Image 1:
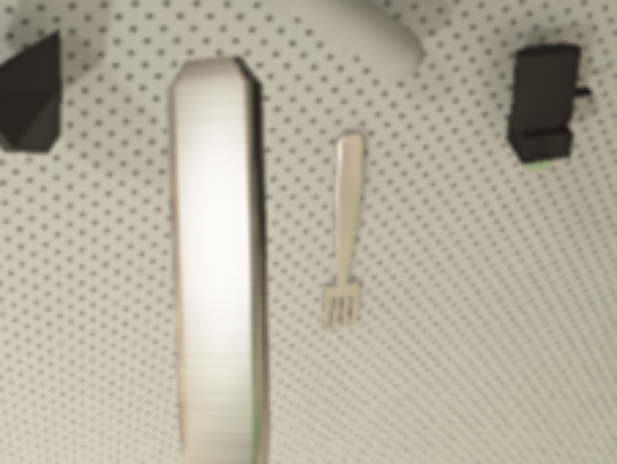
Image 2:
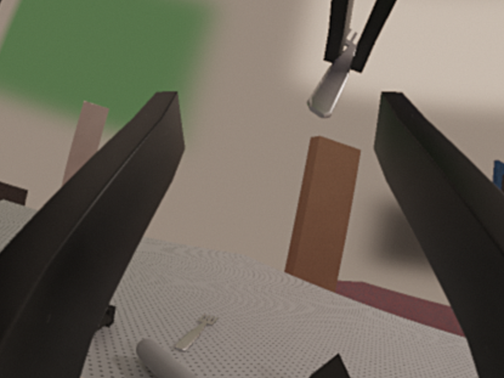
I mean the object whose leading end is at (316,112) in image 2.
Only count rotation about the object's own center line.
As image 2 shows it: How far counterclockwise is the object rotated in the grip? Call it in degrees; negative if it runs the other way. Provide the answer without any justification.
-17

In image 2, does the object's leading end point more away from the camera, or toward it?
Toward

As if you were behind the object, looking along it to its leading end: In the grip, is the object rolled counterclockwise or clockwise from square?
Counterclockwise

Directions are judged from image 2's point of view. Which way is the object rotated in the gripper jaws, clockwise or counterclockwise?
Clockwise

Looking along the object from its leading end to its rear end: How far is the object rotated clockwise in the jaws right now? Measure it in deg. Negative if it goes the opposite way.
17
